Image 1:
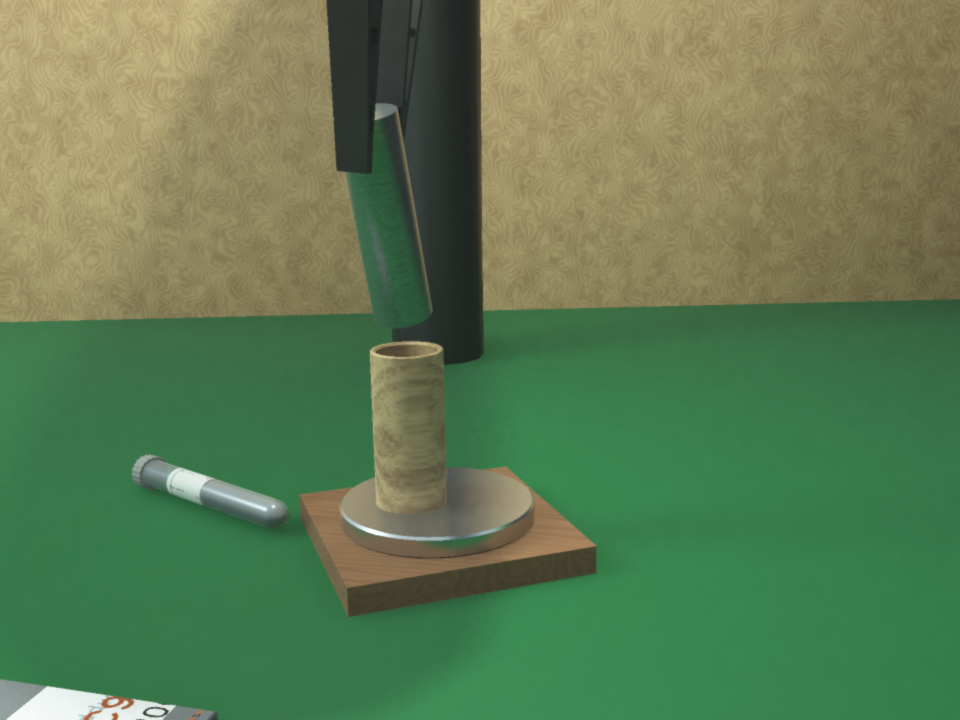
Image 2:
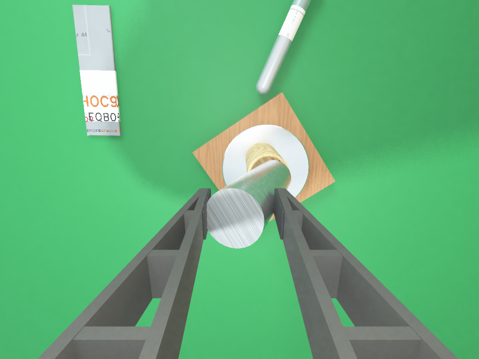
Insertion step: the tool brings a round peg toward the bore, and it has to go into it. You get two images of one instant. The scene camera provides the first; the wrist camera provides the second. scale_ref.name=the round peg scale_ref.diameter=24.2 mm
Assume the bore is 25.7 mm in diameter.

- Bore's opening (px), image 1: [406, 349]
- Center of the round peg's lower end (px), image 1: [403, 314]
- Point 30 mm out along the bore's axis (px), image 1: [404, 277]
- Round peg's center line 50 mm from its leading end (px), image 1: [381, 200]
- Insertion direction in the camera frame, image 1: [0.01, 0.97, 0.24]
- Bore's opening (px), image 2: [268, 175]
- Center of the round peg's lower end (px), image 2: [272, 178]
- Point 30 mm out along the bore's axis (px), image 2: [273, 186]
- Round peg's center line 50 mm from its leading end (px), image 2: [254, 196]
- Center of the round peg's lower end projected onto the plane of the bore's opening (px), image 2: [270, 173]
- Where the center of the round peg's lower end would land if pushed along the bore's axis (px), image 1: [404, 348]
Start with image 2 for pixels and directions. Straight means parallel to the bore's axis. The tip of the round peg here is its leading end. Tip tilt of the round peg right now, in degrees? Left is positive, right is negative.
-16.9°
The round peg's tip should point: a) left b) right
a
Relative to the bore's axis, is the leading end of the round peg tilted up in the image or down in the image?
Down
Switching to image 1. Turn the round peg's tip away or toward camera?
toward
